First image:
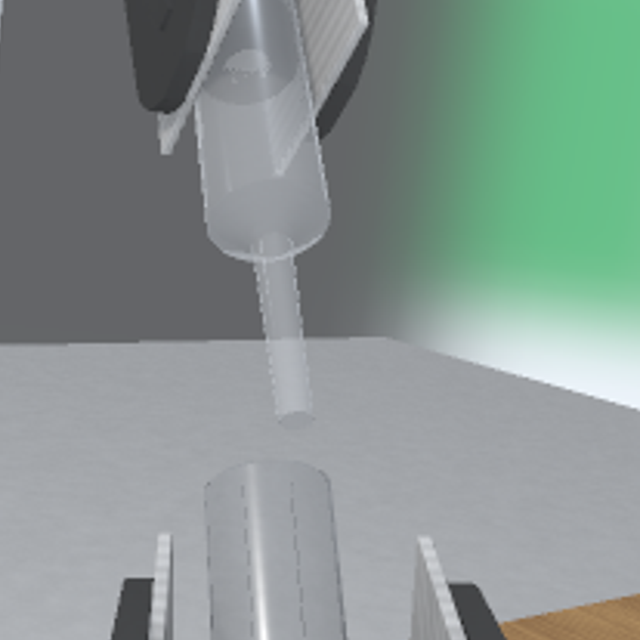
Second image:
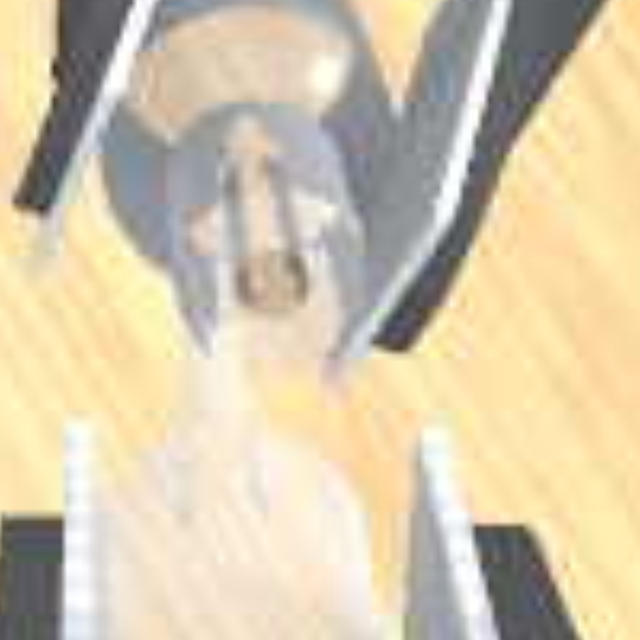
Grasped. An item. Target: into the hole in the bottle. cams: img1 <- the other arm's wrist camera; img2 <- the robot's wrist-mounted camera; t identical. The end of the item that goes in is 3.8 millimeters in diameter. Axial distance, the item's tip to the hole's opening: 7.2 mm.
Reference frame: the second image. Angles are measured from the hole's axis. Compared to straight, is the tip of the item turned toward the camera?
Yes

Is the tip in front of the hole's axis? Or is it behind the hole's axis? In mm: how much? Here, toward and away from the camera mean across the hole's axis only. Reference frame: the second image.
Behind, 0.2 mm
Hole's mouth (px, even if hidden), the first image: (267, 485)
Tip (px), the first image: (296, 420)
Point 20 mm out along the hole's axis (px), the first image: (252, 289)
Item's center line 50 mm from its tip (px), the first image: (242, 34)
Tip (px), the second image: (209, 339)
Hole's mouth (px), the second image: (271, 284)
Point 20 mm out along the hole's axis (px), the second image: (293, 410)
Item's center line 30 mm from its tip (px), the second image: (233, 618)
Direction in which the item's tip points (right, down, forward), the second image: [0.02, -0.33, 0.94]
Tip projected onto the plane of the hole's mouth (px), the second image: (205, 297)
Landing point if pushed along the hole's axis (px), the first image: (302, 494)

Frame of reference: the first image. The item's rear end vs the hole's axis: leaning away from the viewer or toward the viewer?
Away
